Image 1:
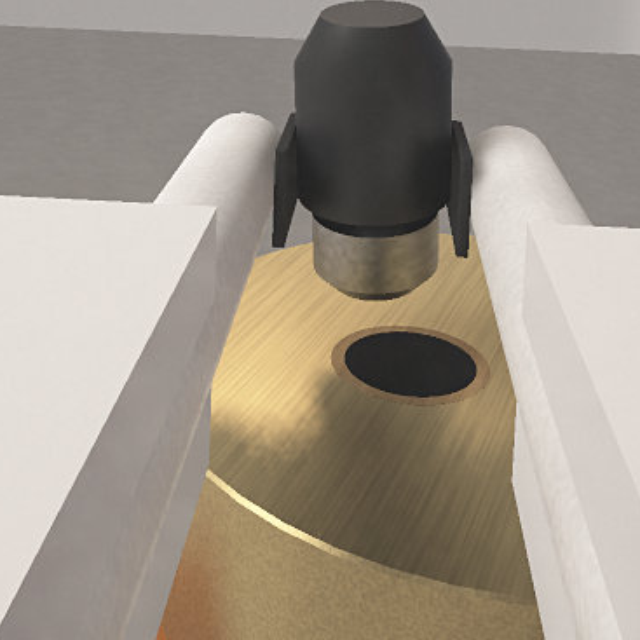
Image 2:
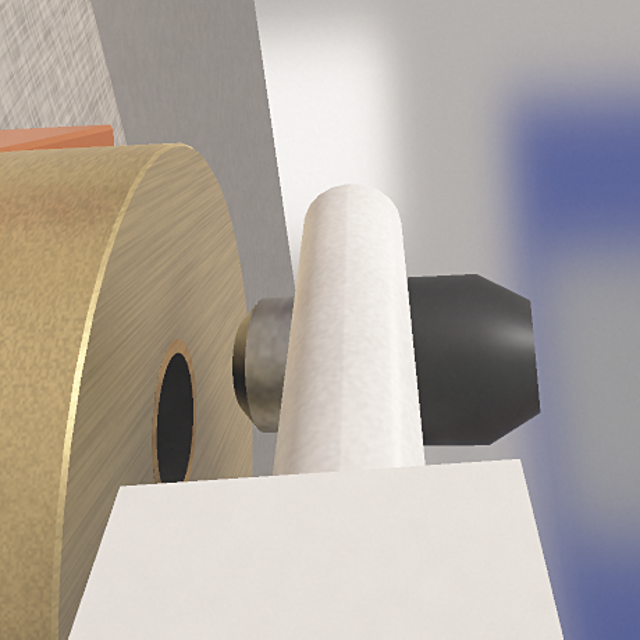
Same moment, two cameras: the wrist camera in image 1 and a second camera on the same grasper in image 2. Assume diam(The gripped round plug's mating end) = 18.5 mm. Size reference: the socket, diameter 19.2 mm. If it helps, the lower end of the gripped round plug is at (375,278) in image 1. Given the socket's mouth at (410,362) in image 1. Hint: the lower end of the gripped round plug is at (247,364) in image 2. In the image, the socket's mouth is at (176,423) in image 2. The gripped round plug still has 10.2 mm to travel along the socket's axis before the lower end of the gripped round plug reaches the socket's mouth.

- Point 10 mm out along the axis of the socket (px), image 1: (415,296)
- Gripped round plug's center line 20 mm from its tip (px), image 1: (374,152)
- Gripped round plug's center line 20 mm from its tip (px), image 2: (383,360)
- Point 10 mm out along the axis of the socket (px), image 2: (245,421)
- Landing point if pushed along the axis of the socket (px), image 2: (178,366)
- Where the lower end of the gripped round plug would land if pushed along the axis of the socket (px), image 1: (370,342)
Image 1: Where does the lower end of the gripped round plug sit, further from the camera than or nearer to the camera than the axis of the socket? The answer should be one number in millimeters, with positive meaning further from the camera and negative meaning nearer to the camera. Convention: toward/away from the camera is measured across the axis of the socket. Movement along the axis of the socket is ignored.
4.8
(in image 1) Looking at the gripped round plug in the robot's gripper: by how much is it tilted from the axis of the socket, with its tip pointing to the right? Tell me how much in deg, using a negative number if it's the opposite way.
5
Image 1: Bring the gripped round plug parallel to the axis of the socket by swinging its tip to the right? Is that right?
No
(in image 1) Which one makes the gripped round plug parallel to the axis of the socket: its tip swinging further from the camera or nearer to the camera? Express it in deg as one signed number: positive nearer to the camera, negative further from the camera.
7
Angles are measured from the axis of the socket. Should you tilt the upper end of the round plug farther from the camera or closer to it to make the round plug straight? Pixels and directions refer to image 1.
farther
